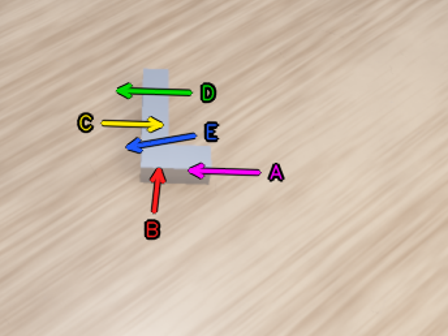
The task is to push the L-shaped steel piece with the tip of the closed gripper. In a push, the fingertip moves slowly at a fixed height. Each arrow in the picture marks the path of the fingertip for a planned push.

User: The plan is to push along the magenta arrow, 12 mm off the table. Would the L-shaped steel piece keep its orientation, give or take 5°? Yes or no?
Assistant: No
